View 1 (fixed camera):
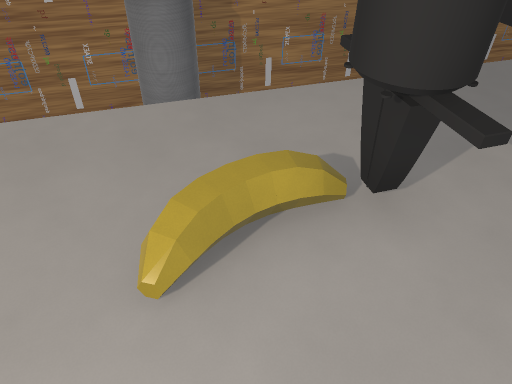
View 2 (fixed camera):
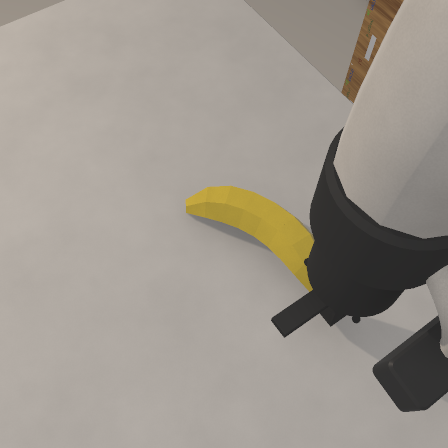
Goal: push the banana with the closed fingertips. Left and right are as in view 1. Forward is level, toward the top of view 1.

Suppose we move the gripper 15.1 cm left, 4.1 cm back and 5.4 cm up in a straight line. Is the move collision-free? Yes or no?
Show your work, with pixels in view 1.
Path of the gripper's tip: [378, 184] to [63, 141]
Height above the table: 0.7 cm to 6.1 cm
After 1.3 cm, a finger hits the banana at [342, 175].
Answer: No
